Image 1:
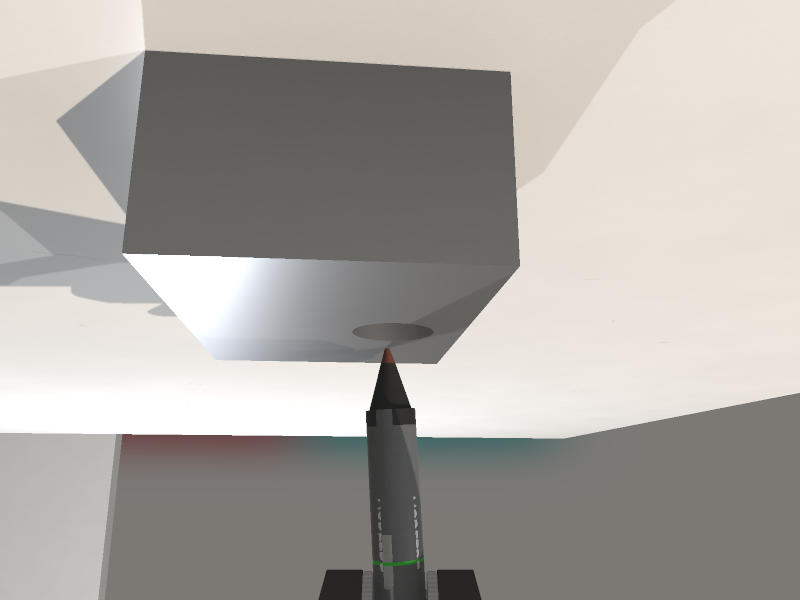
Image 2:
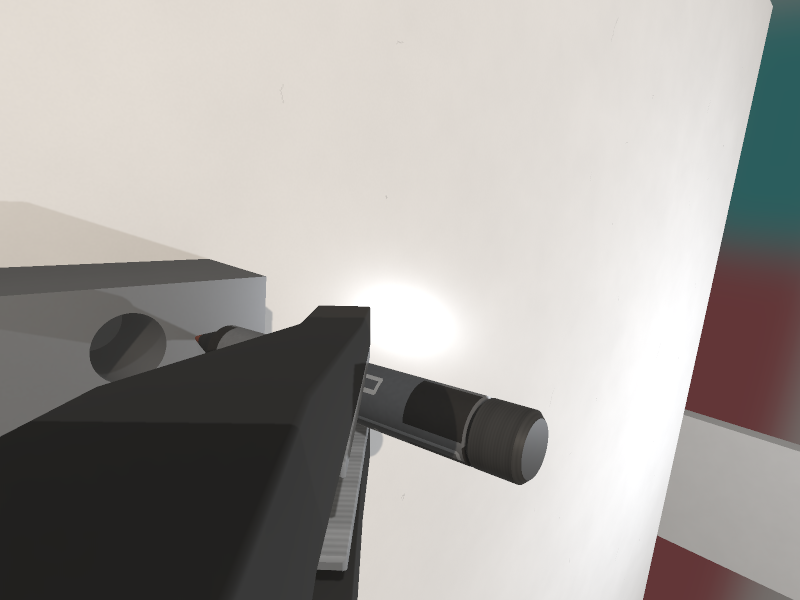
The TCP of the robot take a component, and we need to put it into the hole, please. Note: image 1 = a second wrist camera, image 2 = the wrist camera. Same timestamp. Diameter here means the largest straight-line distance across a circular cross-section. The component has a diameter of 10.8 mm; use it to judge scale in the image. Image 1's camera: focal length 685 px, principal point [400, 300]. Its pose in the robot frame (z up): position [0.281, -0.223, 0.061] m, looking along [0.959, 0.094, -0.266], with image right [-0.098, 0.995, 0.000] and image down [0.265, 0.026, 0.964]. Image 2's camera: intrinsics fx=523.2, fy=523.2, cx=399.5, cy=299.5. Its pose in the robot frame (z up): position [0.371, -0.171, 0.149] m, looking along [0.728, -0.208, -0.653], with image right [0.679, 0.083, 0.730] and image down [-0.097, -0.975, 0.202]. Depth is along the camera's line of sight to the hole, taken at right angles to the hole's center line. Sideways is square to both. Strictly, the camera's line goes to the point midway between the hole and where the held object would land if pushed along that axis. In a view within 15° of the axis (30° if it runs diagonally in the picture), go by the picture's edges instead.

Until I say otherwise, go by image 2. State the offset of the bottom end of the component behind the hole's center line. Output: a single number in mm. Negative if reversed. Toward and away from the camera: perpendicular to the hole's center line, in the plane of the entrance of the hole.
12
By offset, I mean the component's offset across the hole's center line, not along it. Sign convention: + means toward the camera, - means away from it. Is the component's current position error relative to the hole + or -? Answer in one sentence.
The error is -.
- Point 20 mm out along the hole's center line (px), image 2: [169, 375]
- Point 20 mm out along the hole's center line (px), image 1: [392, 434]
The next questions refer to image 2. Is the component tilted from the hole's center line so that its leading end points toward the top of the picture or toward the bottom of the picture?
Down
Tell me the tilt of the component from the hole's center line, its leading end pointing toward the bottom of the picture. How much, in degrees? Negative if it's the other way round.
5
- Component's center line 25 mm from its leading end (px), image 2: [259, 358]
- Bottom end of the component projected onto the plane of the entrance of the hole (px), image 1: [387, 347]
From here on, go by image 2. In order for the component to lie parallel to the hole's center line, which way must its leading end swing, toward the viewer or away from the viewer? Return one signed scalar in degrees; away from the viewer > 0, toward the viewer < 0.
1
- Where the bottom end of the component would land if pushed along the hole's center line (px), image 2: [196, 337]
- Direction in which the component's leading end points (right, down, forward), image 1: [-0.06, -0.98, 0.19]
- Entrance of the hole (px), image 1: [392, 332]
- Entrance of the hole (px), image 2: [129, 348]
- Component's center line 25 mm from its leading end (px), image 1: [393, 464]
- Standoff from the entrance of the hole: 0 mm
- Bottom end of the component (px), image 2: [196, 338]
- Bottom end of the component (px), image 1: [387, 348]
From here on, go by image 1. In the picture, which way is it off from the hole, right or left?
left
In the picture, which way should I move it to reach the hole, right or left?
right
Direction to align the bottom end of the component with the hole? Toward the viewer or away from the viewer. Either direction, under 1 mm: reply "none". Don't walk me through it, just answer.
Toward
